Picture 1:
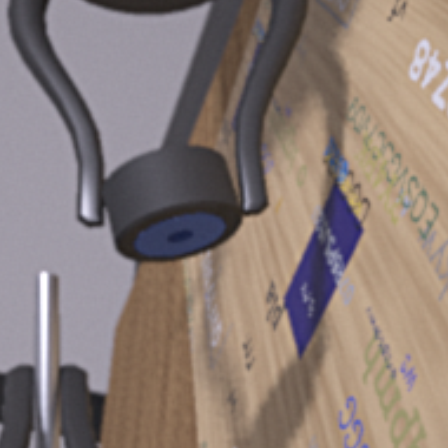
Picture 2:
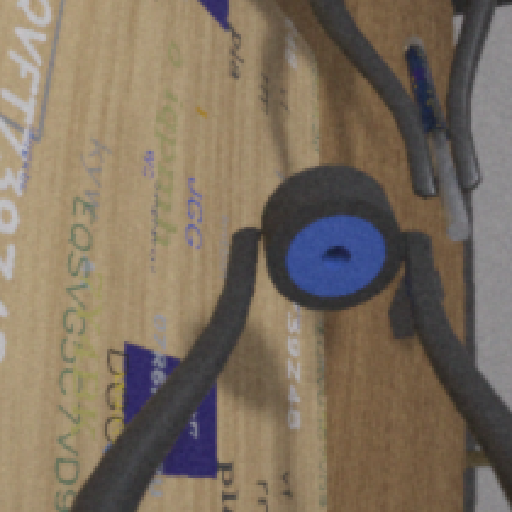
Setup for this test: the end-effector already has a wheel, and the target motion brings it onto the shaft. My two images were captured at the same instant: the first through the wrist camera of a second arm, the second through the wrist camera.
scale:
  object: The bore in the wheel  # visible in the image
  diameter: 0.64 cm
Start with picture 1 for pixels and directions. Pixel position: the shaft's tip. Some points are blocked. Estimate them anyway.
[47, 277]

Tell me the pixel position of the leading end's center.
[180, 236]

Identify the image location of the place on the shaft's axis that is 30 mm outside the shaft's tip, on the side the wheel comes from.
[47, 169]

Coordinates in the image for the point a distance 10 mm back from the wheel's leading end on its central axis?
[170, 199]

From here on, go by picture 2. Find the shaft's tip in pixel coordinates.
[458, 231]

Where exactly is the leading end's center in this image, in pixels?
[325, 219]

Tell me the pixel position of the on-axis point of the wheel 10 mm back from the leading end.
[332, 244]

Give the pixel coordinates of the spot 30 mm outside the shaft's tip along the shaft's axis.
[475, 307]

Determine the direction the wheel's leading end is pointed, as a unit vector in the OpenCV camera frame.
[-0.15, -0.53, 0.84]

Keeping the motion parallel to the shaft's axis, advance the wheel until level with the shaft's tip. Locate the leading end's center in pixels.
[325, 207]

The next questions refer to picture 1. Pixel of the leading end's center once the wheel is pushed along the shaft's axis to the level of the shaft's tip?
[181, 258]

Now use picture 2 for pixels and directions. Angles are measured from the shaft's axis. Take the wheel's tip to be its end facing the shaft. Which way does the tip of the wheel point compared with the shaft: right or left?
Left

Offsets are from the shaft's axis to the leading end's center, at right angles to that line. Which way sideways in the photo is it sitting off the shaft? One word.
left

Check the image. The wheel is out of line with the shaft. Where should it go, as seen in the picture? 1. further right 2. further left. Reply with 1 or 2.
1

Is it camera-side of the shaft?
Yes.

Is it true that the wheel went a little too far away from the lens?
No

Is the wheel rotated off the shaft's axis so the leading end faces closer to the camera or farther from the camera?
Closer

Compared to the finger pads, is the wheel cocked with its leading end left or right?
Left
